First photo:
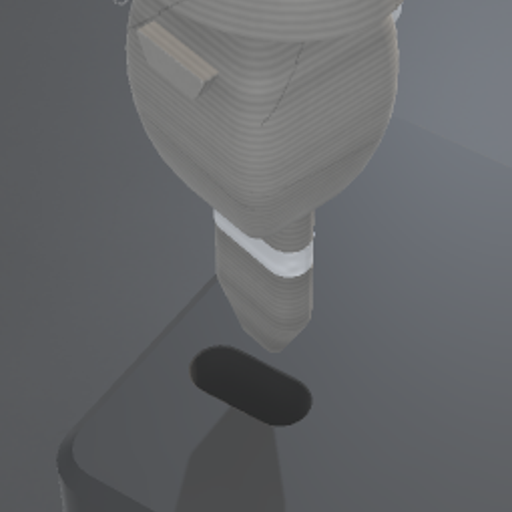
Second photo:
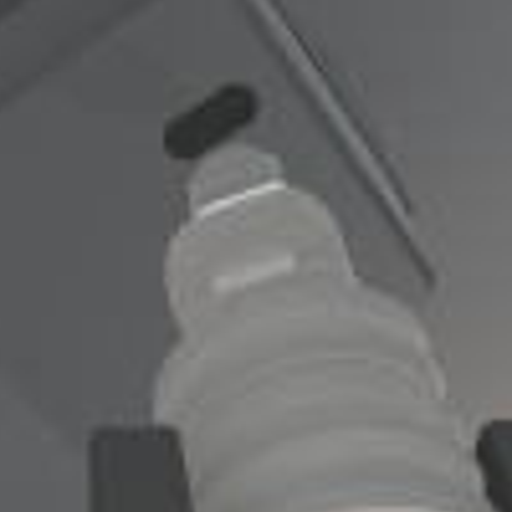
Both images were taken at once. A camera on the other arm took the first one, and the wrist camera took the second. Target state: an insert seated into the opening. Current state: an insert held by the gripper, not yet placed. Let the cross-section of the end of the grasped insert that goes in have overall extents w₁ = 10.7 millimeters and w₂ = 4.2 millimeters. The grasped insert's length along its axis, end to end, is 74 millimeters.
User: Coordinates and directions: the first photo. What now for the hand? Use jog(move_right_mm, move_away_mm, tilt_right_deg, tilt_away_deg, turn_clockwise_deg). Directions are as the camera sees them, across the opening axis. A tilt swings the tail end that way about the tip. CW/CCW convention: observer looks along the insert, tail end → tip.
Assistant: jog(-1.3, -2.0, 0, 0, -15)
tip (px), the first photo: (263, 335)
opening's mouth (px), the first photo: (250, 385)
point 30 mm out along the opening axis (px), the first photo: (247, 151)
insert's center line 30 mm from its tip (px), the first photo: (262, 90)
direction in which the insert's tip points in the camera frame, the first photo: [-0.04, 0.66, 0.75]
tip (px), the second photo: (226, 155)
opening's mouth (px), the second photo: (210, 123)
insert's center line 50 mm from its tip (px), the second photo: (297, 414)
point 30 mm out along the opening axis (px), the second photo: (244, 253)
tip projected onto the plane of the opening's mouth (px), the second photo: (221, 137)
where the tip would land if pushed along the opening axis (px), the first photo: (263, 368)
